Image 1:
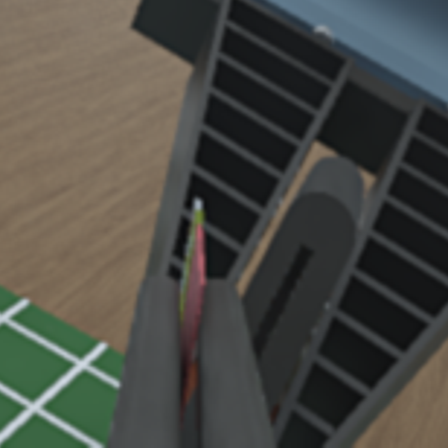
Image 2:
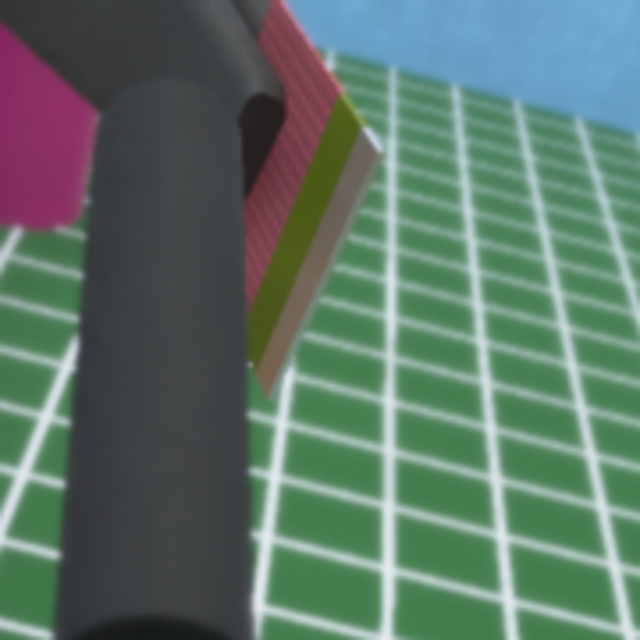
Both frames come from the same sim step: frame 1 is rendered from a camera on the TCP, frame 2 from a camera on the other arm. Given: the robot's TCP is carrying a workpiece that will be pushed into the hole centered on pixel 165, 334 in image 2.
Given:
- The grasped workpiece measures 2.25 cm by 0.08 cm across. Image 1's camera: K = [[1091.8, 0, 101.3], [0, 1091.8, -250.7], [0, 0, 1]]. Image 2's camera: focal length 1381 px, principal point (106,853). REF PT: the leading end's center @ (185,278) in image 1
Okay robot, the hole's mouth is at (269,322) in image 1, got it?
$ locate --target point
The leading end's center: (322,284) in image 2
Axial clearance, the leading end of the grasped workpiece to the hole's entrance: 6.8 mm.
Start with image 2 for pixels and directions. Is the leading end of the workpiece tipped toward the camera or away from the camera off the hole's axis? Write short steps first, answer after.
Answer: Leading end at (322,284)
10 mm back along its center line: (289,224)
If it were straight, that would be at (317,216)
The difference has a component of 3.7 px away from the camera
At about 10.65 px/mm, that's 3.7 / 10.65 = 0.3 mm
Its rear end leans asin(0.3 / 10) = 2° that way, so its leading end points toward the camera
Answer: Toward

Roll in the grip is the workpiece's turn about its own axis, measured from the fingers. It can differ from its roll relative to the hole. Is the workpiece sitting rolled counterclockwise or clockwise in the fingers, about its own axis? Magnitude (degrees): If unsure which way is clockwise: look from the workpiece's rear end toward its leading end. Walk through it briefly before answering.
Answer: Across its leading end, its midline runs from (271,398) to (380,154)
Square in the fingers, that would run from (255,394) to (398,160)
So it's rolled about 9° clockwise
Answer: Clockwise, 9 deg

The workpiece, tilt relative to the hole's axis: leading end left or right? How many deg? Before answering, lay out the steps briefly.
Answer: Leading end at (322,284)
10 mm back along its center line: (289,224)
If it were straight, that would be at (317,216)
The difference has a component of 27.9 px left
At about 11.51 px/mm, that's 27.9 / 11.51 = 2.4 mm
Its rear end leans asin(2.4 / 10) = 14° that way, so its leading end points right
Answer: Right, 14 deg

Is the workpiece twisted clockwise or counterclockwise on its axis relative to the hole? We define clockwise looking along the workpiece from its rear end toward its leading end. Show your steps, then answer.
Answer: Across its leading end, its midline runs from (271,398) to (380,154)
Matched to the hole, that would run from (308,399) to (338,151)
So it's rolled about 19° counterclockwise
Answer: Counterclockwise

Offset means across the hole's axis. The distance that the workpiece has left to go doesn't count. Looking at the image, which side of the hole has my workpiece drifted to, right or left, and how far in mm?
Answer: Right, 13.0 mm
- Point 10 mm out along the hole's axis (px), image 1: (262,340)
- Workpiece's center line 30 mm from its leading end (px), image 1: (186,380)
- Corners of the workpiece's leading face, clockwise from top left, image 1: (195,201), (200,202), (175,357), (170,355)
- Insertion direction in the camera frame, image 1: [0.25, 0.24, 0.94]
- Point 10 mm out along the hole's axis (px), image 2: (167,261)
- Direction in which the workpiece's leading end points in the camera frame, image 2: [0.20, 0.78, -0.60]
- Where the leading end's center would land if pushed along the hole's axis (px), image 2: (326,335)
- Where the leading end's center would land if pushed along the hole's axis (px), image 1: (193,269)
